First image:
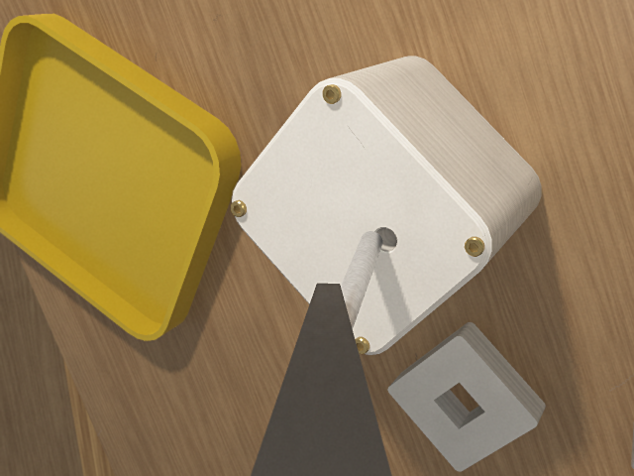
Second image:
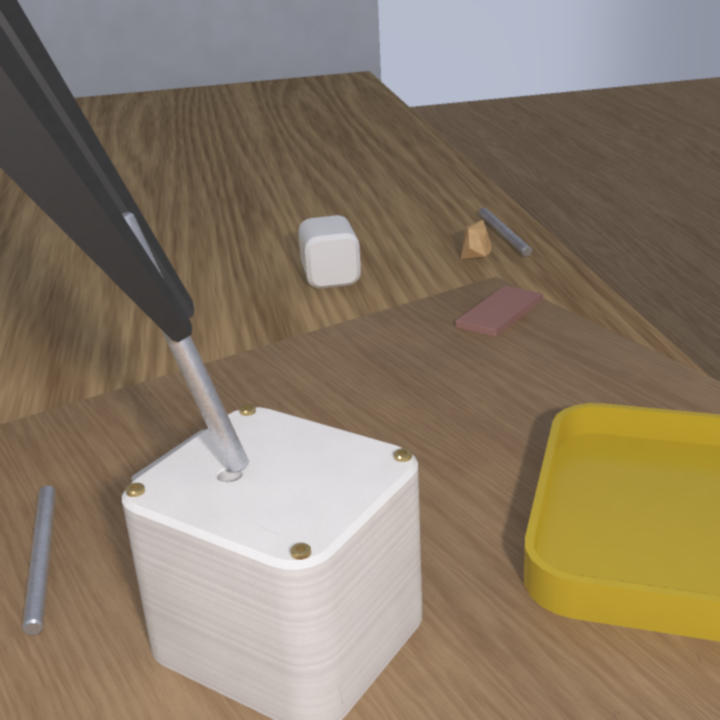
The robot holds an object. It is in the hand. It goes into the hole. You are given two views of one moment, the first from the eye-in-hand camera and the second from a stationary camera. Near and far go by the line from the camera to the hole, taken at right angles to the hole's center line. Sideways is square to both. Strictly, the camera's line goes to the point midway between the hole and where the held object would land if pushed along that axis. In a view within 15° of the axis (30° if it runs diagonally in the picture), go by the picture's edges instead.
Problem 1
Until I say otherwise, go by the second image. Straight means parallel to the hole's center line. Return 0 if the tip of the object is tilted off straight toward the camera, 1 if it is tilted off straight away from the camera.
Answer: 0
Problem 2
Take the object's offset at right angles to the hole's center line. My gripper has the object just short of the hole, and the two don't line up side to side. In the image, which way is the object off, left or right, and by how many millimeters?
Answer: Right, 2.8 mm
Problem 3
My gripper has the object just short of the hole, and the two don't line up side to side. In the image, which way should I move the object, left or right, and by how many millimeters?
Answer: Left, 2.8 mm
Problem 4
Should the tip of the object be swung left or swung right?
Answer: It should be swung left.
